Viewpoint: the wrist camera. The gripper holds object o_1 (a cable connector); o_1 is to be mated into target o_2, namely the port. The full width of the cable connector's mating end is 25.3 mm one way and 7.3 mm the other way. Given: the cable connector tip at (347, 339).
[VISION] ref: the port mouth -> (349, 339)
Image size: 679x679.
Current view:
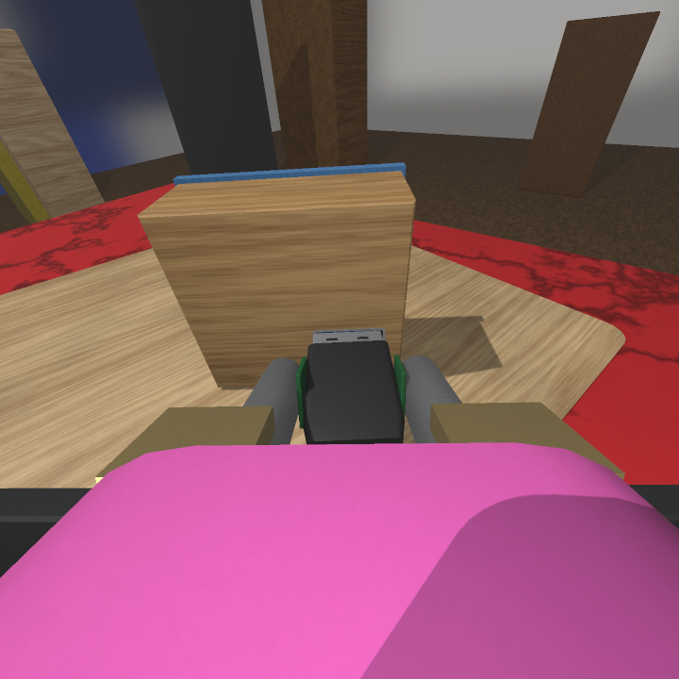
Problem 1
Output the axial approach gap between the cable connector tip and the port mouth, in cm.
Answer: 0.2 cm
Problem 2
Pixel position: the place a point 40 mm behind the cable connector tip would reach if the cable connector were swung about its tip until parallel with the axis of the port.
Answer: (348, 431)
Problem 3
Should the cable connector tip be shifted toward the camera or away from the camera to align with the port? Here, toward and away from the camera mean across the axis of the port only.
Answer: away
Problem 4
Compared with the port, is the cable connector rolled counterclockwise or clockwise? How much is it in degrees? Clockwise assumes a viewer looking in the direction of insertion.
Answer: clockwise, 1 degree
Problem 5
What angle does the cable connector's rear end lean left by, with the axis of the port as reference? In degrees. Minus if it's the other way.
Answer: -2
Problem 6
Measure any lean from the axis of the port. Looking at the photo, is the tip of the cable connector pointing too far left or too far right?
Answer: It's pointing too far left.
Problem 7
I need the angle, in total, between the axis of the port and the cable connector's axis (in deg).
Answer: 2 degrees
